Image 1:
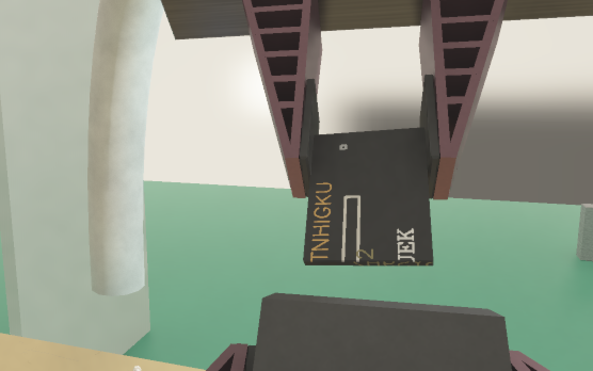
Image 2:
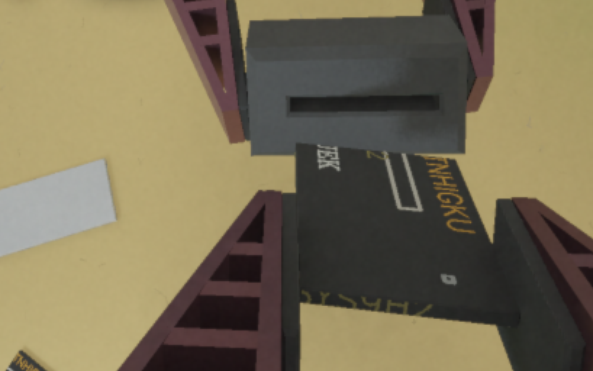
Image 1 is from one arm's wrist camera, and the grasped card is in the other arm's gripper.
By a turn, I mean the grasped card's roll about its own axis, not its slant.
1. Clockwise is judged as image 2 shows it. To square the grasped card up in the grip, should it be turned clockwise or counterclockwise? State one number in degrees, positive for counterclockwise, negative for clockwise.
5

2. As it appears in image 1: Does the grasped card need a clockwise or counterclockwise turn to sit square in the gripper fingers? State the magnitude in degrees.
5° clockwise

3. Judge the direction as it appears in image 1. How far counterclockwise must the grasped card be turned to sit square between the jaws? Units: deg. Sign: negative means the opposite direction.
-5
